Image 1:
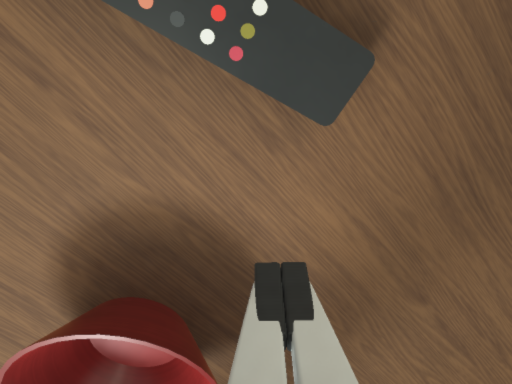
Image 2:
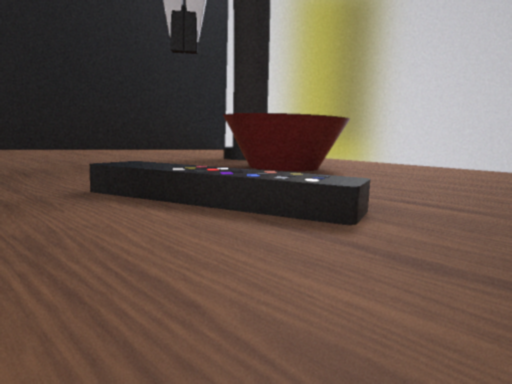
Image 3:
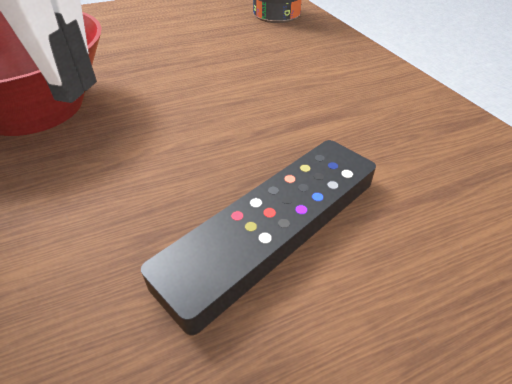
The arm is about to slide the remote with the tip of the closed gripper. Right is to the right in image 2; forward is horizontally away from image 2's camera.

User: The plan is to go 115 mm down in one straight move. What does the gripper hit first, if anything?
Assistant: The table
